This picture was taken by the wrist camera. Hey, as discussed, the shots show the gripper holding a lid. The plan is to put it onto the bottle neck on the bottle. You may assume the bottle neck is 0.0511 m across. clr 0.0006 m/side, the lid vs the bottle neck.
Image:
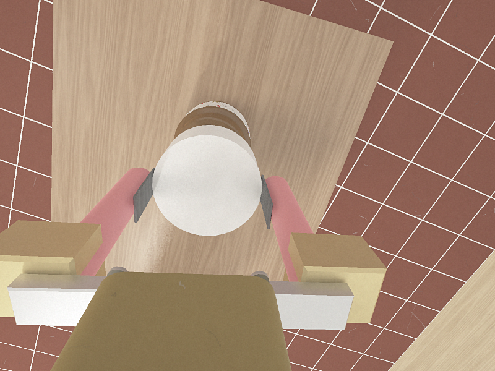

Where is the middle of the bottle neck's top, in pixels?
[209, 154]
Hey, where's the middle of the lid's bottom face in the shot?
[210, 171]
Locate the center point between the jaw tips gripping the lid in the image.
[208, 182]
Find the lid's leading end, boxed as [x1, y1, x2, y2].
[162, 124, 256, 213]
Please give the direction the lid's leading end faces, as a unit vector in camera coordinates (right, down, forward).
[-0.07, -0.37, 0.93]
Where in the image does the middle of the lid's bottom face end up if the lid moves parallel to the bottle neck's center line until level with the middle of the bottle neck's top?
[214, 155]
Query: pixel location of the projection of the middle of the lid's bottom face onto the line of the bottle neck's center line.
[204, 170]
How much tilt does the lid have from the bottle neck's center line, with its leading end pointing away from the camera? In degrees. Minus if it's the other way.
+2
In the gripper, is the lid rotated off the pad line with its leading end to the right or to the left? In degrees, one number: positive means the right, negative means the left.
0
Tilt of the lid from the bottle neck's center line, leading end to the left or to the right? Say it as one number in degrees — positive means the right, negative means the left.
-2
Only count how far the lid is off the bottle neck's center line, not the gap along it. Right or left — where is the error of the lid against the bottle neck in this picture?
Right
